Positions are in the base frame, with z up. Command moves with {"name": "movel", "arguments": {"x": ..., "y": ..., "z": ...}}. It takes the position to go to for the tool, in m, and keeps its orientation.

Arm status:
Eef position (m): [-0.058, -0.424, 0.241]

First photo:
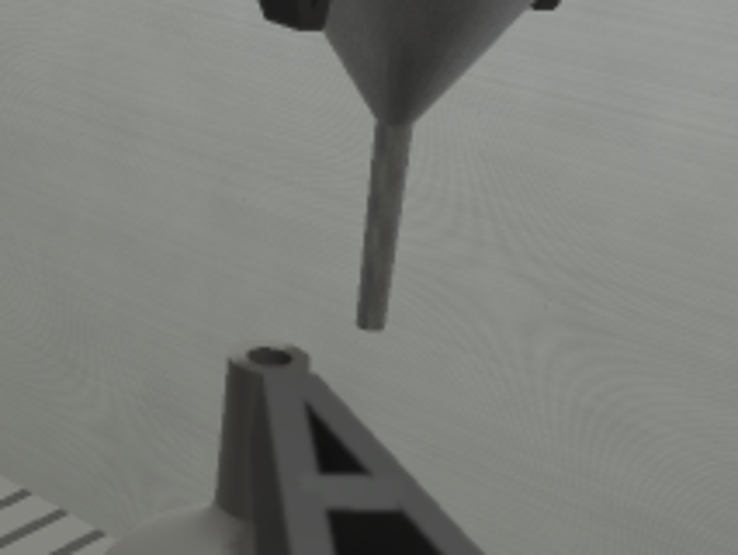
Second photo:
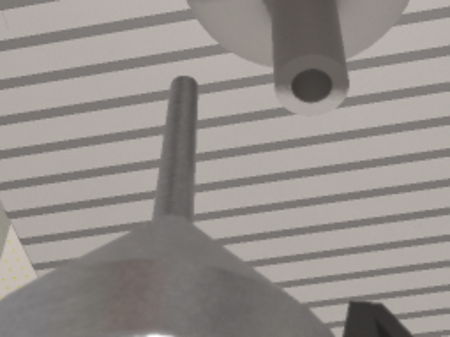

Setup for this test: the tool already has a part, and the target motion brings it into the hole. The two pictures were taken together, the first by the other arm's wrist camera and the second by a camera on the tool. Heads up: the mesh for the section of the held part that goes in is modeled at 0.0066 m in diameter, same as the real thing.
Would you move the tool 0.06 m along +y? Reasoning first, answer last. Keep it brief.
Now at [-0.058, -0.424, 0.241]
Move by [0.000, 0.060, 0.000]
x: -0.058 + 0.000 = -0.058
y: -0.424 + 0.060 = -0.364
z: 0.241 + 0.000 = 0.241
Answer: {"name": "movel", "arguments": {"x": -0.058, "y": -0.364, "z": 0.241}}
